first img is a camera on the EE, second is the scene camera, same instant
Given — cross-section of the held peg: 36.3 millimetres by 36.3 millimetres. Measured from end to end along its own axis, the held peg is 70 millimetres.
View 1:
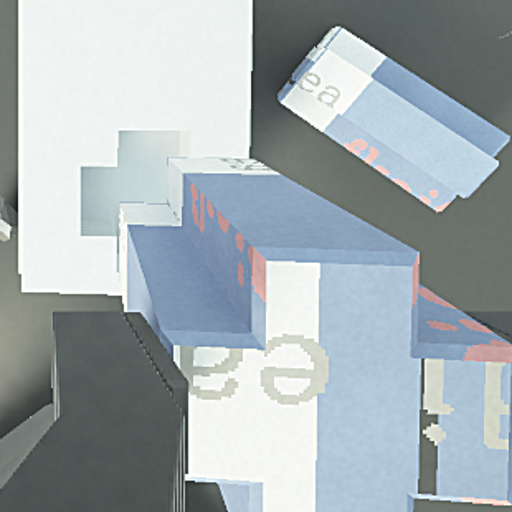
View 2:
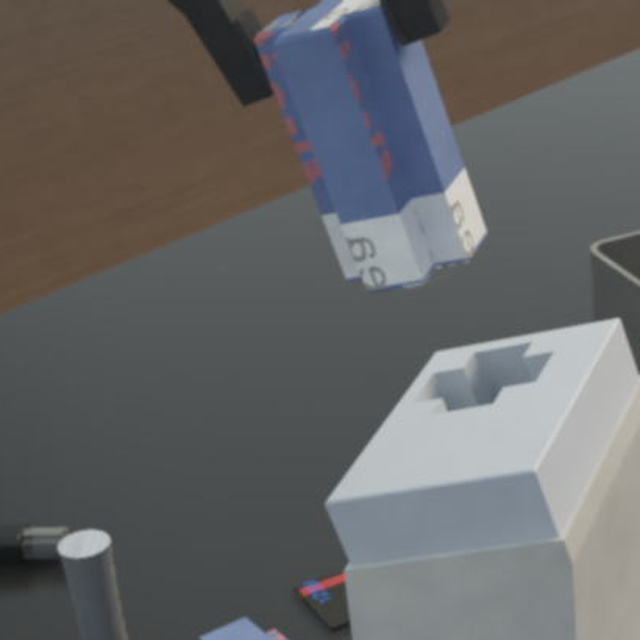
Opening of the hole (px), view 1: (153, 202)
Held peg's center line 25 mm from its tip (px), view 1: (235, 282)

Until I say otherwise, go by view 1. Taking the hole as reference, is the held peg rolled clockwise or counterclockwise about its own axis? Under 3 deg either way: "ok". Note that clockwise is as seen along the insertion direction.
ok
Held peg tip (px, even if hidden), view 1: (207, 243)
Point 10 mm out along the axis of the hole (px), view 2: (471, 345)
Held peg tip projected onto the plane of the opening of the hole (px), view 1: (175, 201)
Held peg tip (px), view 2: (418, 261)
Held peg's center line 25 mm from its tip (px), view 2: (387, 176)
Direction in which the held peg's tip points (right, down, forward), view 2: [0.27, 0.84, 0.47]
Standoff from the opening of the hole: 0.0372 m
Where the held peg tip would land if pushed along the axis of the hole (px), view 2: (464, 381)

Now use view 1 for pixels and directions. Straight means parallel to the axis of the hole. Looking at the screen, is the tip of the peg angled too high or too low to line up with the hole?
Too low

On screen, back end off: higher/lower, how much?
Higher, 2°
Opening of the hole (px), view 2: (483, 377)

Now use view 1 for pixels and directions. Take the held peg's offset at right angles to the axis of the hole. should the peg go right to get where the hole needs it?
no

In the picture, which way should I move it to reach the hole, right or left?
left

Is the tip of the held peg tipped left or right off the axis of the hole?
Right
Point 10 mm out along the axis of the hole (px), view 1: (159, 212)

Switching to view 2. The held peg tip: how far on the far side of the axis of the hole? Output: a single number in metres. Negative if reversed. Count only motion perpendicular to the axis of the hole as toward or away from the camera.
0.0022

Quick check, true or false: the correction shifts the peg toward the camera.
True
